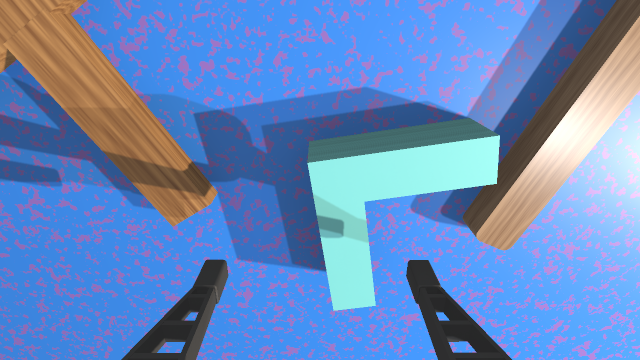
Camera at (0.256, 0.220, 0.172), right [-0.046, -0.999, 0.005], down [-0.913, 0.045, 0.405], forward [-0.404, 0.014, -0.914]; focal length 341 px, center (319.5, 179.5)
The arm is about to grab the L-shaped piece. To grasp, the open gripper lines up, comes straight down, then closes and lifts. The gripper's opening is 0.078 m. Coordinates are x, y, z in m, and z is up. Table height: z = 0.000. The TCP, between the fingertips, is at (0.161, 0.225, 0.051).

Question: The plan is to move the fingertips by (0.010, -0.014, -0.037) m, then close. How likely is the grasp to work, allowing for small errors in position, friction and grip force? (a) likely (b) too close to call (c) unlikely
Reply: a

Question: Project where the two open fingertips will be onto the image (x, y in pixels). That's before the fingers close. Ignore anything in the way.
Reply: (269, 206) and (418, 206)

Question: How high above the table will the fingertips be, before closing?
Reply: 0.014 m

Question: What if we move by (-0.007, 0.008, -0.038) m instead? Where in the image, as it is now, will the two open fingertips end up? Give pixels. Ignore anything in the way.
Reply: (231, 234) and (374, 234)

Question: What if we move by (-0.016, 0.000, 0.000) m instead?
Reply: (233, 297) and (404, 297)

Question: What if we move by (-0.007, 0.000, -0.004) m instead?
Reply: (232, 274) and (403, 274)

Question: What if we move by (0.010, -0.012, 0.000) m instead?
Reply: (251, 248) and (435, 248)

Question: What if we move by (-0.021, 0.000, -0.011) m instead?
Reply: (240, 287) and (399, 287)

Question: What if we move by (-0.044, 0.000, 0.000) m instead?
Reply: (241, 341) and (401, 340)

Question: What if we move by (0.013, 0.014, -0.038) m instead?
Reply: (215, 201) and (364, 202)
